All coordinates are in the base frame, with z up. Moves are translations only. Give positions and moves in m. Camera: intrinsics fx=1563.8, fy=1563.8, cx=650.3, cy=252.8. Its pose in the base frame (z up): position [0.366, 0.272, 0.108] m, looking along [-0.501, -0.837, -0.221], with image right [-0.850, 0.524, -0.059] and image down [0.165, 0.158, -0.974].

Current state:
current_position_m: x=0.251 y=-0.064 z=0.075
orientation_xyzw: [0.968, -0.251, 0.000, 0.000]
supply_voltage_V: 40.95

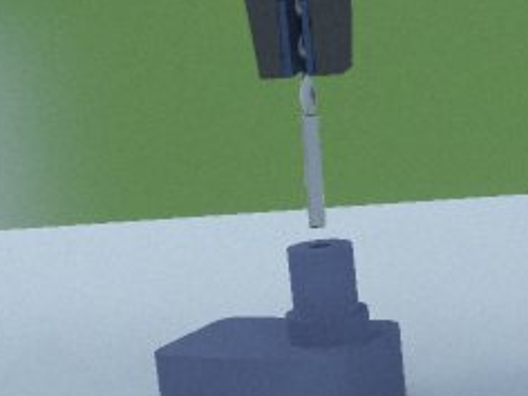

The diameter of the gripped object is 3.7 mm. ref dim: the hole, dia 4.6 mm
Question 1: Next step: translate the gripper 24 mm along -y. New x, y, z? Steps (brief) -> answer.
Now at x=0.251 y=-0.064 z=0.075
Move by x=0.000 y=-0.024 z=0.000
x: 0.251 + 0.000 = 0.251
y: -0.064 - 0.024 = -0.088
z: 0.075 + 0.000 = 0.075
Answer: x=0.251 y=-0.088 z=0.075
